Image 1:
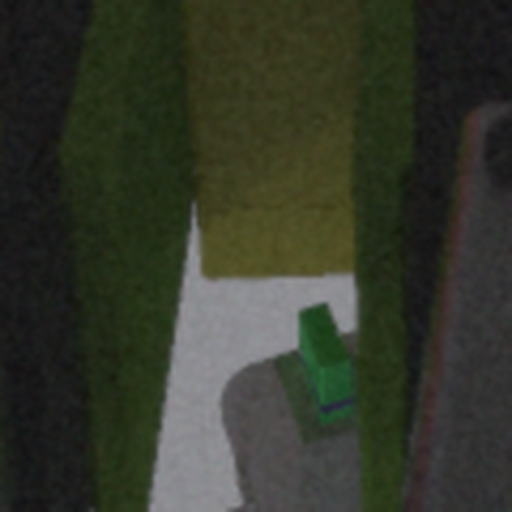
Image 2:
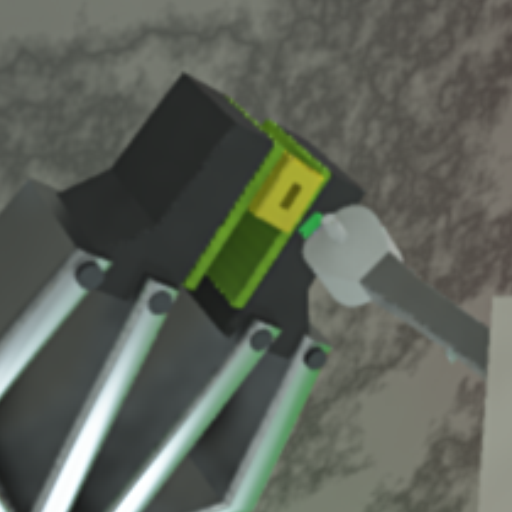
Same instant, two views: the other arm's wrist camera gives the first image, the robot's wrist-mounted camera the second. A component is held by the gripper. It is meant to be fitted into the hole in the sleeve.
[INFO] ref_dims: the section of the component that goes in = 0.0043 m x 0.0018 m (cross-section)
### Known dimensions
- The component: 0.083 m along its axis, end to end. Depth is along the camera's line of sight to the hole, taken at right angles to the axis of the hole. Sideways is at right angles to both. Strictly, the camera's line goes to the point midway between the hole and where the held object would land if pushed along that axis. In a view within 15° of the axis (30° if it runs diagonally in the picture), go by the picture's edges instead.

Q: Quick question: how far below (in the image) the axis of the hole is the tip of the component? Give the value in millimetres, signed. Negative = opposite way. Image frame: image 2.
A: +1.8
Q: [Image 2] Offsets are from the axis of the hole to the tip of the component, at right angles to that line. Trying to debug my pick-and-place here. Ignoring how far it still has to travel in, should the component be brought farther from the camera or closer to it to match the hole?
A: Farther
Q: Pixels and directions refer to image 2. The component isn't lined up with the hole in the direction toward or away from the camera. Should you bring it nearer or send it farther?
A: Farther
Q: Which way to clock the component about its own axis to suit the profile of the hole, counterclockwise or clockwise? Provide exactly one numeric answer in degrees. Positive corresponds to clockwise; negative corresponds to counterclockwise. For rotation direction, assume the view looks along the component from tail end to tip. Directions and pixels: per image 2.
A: -18.5
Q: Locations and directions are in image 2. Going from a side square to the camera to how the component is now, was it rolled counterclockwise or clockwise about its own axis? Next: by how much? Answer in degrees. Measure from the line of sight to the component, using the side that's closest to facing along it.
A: Unclear from this view: probably between 36.0 degrees clockwise and 4.0 degrees clockwise. A closer look or another angle would help.
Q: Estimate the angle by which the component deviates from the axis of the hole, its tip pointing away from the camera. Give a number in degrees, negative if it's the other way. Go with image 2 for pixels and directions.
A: 0.0
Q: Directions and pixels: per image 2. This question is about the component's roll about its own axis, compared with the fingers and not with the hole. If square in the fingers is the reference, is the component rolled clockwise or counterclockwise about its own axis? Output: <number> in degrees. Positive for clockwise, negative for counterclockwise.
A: -25.1
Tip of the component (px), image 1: [323, 334]
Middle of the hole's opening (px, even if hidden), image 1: [289, 194]
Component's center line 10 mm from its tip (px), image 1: [328, 450]
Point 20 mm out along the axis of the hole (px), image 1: [301, 433]
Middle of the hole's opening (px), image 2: [290, 196]
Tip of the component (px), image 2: [309, 223]
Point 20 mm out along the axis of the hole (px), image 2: [359, 246]
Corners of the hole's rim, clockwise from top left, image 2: [294, 181], [303, 187], [287, 211], [278, 206]
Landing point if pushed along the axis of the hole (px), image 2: [279, 201]
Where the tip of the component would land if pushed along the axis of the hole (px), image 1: [319, 218]
